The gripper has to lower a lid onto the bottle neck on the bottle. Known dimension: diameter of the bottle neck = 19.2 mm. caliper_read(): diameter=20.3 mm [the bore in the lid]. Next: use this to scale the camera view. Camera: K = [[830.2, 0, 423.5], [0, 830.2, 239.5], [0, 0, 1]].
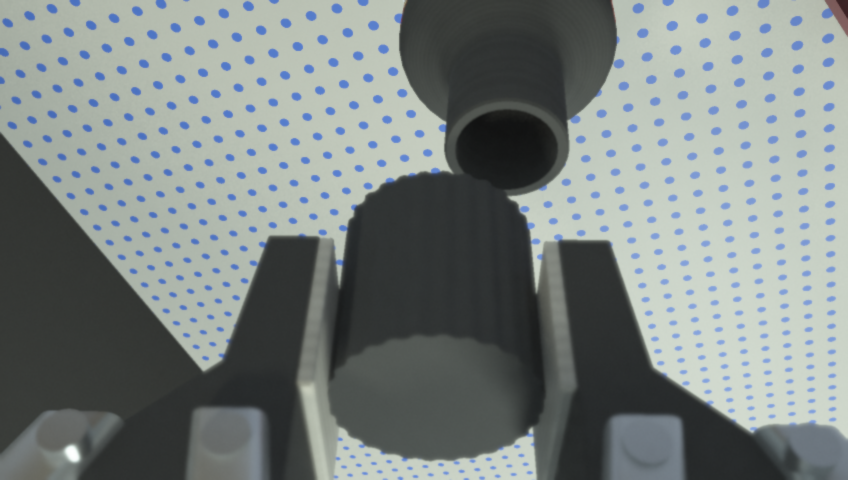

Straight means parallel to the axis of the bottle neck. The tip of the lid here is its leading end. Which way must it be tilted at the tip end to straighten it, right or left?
right

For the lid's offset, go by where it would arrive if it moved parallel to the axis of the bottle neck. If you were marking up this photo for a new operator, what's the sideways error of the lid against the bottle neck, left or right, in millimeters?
Left, 9.3 mm

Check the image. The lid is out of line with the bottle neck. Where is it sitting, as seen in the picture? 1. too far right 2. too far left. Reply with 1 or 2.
2

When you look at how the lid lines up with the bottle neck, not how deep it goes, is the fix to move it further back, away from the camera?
No

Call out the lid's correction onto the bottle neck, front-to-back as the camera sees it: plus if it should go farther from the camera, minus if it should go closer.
-0.6 mm

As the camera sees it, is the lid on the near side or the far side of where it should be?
the far side
